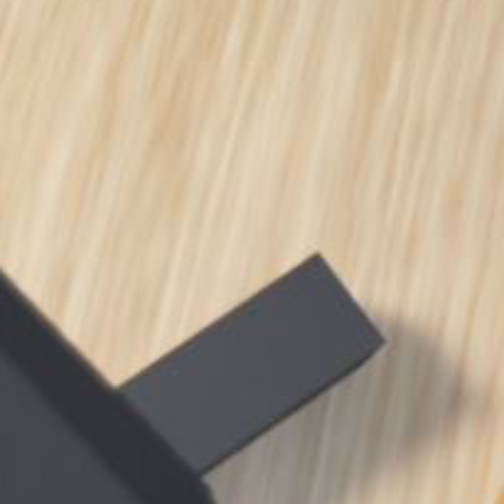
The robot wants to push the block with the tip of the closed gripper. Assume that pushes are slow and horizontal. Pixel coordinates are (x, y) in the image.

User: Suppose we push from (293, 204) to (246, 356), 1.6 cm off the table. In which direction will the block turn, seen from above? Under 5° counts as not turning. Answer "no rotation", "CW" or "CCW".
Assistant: CW
